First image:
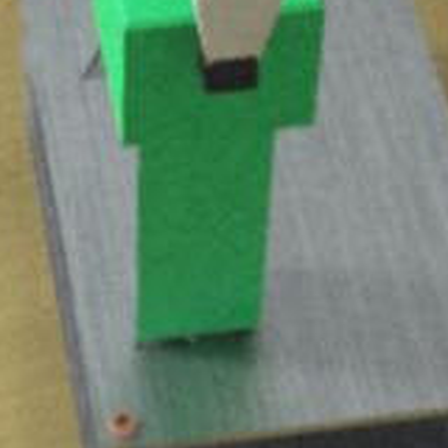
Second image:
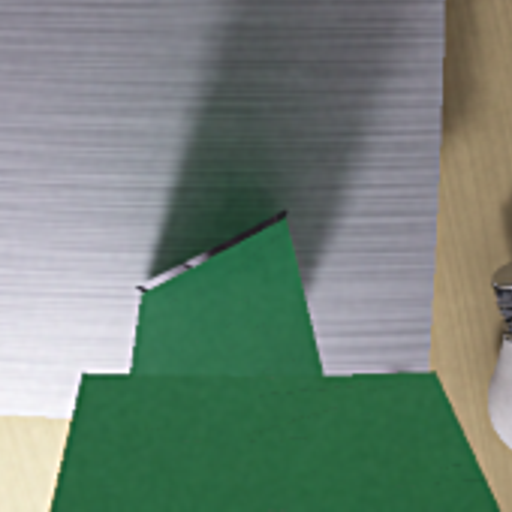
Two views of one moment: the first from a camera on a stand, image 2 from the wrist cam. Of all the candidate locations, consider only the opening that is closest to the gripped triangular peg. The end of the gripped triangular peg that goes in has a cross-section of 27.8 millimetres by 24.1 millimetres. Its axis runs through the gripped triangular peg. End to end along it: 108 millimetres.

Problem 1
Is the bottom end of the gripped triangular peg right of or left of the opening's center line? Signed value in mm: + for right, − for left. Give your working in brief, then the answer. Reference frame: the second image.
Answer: Tip at (236, 295), opening at (235, 289)
Gap along the axis ≈ 2.4 mm
Pushed straight in, it lands at (235, 290)
Its miss has a component of 0.7 px right
Scale that way ≈ 5.89 px/mm
Offset = 0.7 / 5.89 = 0.1 mm
Answer: 0.1
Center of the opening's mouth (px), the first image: (192, 312)
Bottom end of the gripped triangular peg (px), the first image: (192, 306)
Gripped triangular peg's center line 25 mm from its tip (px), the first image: (195, 233)
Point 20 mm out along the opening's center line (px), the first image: (194, 255)
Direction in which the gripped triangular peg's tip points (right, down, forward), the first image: [0.00, 0.64, 0.77]
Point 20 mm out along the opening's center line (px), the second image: (238, 332)
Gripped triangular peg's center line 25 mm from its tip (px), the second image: (241, 351)
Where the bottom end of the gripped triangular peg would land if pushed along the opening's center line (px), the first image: (191, 312)
